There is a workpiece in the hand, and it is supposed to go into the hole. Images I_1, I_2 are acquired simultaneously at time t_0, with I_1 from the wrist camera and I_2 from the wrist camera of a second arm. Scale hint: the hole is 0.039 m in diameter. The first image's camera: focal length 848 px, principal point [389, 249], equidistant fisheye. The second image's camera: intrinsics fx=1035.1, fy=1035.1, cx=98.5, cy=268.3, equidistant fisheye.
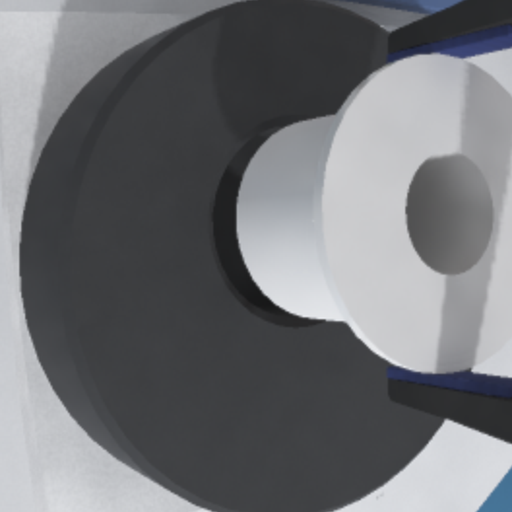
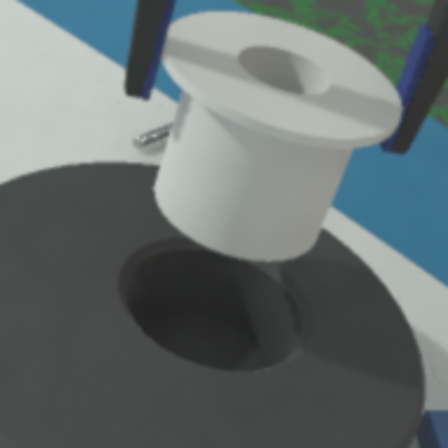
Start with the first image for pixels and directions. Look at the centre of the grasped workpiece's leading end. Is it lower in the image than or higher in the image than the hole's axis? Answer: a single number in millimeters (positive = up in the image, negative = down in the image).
0.3
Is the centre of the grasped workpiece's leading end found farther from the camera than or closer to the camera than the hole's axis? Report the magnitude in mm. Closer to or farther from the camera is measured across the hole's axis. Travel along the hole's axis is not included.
8.5 mm closer
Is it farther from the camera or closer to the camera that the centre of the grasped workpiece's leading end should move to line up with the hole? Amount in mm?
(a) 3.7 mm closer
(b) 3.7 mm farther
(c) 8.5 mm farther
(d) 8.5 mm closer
c
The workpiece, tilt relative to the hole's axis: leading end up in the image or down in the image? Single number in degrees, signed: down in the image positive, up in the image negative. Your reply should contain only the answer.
1
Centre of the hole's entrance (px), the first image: [302, 221]
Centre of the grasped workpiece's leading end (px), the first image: [321, 219]
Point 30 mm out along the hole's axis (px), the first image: [400, 220]
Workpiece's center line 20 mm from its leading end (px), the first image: [395, 215]
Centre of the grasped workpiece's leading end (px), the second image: [237, 206]
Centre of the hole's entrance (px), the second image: [217, 299]
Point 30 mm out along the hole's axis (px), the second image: [255, 183]
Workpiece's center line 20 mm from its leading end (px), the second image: [265, 125]
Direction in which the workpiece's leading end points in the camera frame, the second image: [-0.20, 0.76, 0.61]
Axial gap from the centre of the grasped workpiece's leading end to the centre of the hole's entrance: 18.4 mm
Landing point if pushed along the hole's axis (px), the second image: [216, 274]
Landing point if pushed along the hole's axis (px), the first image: [266, 219]
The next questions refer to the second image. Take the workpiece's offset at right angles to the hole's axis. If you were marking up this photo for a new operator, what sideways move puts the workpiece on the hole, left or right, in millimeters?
Right, 2.0 mm
